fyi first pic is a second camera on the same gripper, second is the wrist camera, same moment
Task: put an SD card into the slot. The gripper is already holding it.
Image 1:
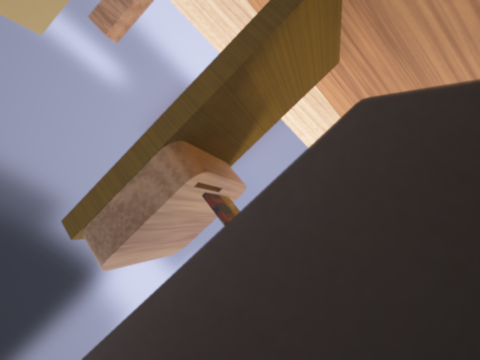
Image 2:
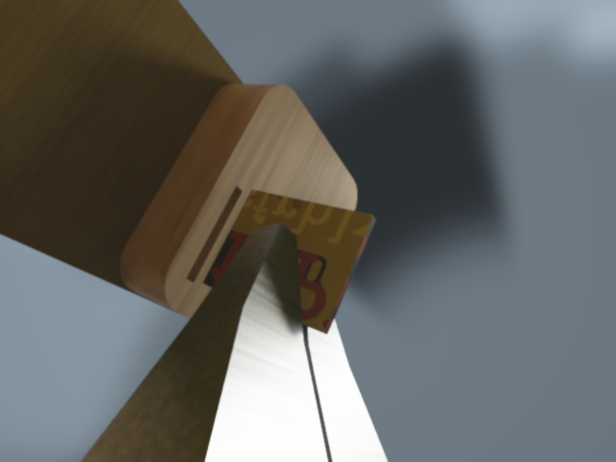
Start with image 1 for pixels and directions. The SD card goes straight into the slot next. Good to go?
Yes. It's lined up and straight, so guide it straight in.
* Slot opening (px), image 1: (209, 187)
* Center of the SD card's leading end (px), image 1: (216, 195)
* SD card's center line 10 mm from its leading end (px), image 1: (230, 214)
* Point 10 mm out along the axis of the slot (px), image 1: (223, 205)
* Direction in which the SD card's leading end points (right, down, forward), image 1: [-0.61, -0.73, 0.30]
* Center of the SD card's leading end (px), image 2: (229, 236)
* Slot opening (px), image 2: (215, 233)
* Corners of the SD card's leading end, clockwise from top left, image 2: (251, 189), (255, 193), (207, 286), (201, 282)
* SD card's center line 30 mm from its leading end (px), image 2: (342, 270)
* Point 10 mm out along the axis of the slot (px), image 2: (246, 242)
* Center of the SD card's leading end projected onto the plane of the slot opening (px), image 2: (216, 232)
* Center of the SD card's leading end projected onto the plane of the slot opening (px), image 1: (209, 187)
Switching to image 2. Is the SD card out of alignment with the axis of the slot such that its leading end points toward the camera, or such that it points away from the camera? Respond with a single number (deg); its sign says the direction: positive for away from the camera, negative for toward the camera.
-1
